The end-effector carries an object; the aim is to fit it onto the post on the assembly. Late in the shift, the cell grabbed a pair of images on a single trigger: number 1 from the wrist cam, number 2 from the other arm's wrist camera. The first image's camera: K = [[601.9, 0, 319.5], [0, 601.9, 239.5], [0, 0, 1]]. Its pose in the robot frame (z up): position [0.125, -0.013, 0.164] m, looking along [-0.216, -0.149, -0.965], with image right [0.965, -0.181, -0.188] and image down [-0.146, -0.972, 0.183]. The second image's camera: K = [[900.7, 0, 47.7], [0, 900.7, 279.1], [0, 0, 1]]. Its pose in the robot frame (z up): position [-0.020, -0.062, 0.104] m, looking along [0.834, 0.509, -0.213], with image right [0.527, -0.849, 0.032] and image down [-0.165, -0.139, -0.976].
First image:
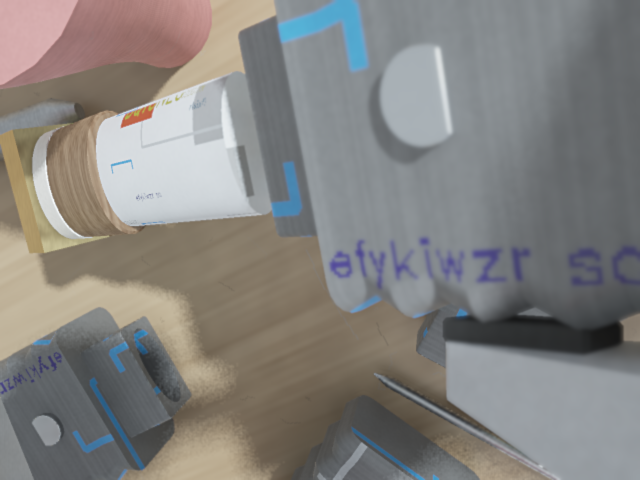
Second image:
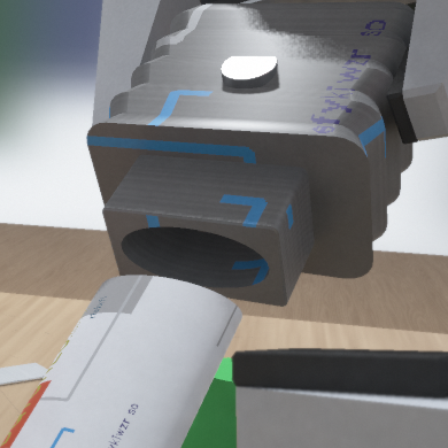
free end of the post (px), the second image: (168,302)
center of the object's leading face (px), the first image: (297,130)
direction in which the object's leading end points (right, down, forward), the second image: [-0.46, 0.67, -0.58]

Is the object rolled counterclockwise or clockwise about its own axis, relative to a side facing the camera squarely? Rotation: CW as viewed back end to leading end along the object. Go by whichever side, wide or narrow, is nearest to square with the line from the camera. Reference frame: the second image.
clockwise
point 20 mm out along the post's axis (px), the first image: (347,122)
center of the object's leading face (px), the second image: (192,257)

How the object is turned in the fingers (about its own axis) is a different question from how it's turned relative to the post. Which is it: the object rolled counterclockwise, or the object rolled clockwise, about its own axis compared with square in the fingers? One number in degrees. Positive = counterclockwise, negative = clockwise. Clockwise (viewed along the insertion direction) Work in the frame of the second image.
15.2
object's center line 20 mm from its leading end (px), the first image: (412,105)
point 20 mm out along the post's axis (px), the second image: (216,215)
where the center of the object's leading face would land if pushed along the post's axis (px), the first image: (252,141)
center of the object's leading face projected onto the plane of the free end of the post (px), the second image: (166,303)
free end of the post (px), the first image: (251,143)

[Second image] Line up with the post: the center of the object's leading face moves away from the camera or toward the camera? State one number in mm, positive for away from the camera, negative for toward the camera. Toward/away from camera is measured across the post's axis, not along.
-0.5

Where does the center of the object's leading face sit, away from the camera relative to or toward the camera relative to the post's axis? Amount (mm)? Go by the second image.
away, 0.5 mm
